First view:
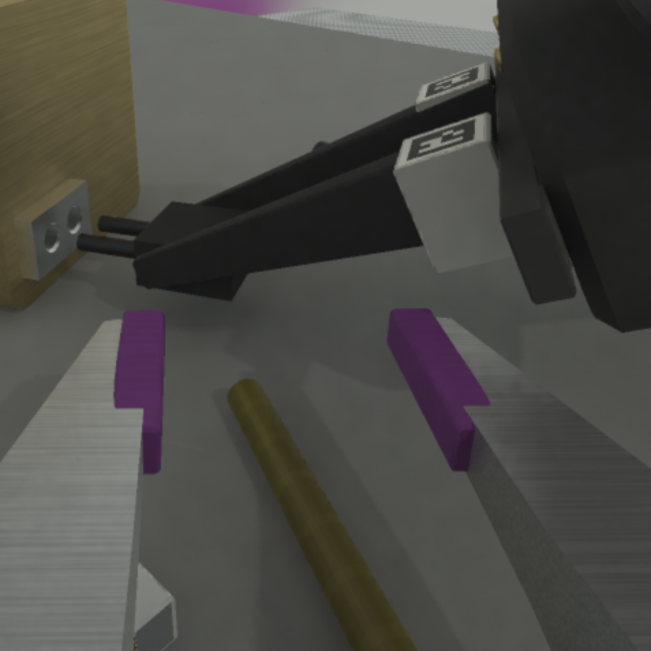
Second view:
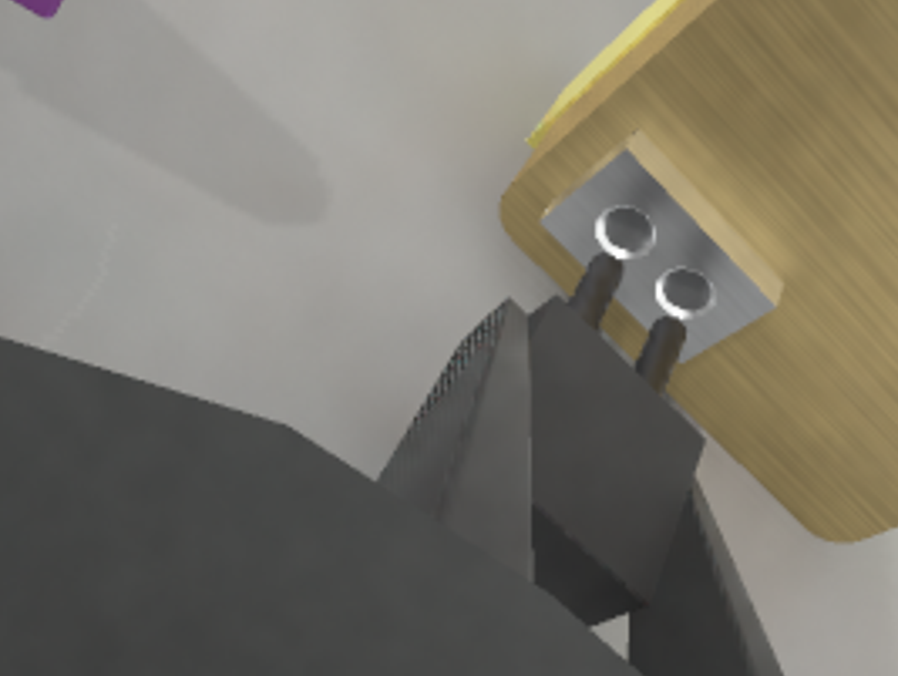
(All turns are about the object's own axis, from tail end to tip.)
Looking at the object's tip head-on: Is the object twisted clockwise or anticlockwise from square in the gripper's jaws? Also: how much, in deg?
0.0 deg
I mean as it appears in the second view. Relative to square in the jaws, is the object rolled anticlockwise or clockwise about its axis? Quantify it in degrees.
0.0 deg
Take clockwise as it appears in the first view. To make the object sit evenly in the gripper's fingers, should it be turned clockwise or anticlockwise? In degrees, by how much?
0.0 deg
